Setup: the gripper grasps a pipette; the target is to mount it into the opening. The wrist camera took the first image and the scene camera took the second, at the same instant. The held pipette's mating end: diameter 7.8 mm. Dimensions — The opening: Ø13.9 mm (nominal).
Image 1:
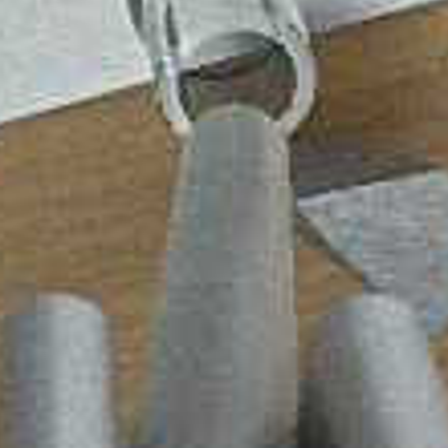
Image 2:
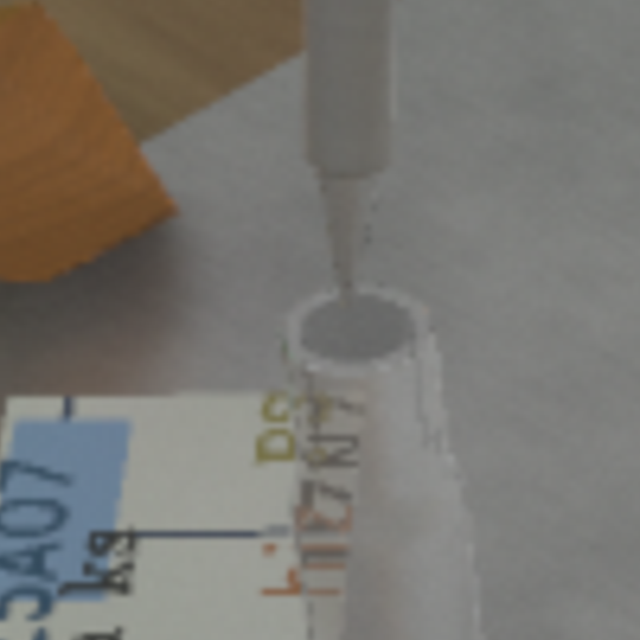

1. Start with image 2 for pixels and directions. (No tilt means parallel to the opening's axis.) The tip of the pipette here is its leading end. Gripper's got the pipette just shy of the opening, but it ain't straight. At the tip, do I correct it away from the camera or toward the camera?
Away

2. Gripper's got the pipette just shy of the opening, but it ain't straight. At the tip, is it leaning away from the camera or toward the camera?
Toward

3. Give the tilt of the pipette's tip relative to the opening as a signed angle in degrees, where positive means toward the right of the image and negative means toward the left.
-7.0°

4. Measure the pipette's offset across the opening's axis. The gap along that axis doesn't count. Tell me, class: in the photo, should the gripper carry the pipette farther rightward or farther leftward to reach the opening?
It should carry it farther rightward.

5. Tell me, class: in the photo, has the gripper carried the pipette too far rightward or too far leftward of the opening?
It has carried it too far leftward.
